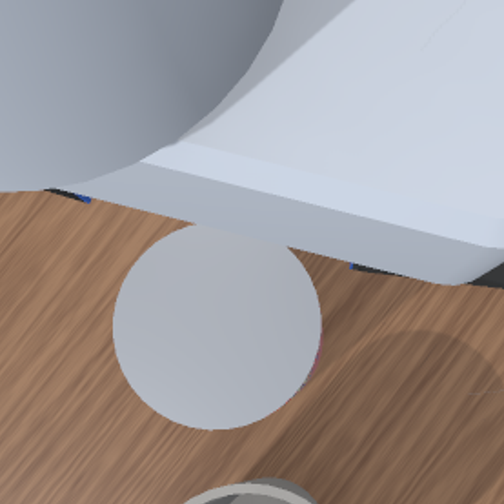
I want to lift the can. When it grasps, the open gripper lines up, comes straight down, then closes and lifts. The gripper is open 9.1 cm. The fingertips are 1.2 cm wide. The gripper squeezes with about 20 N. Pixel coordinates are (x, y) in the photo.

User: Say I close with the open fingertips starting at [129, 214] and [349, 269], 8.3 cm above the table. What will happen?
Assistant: It slips out as the fingers close.
